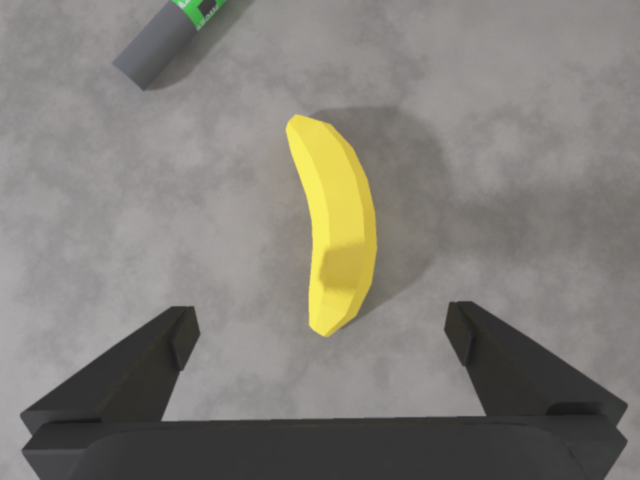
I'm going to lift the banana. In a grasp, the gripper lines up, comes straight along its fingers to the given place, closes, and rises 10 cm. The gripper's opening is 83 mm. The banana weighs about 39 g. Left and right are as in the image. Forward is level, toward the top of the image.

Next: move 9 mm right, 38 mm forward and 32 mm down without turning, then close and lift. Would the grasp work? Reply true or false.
true

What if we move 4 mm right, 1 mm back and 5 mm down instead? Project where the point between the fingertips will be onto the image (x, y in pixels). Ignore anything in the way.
(333, 319)

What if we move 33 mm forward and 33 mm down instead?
(321, 229)

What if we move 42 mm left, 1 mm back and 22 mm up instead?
(162, 337)

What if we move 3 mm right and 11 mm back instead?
(329, 352)
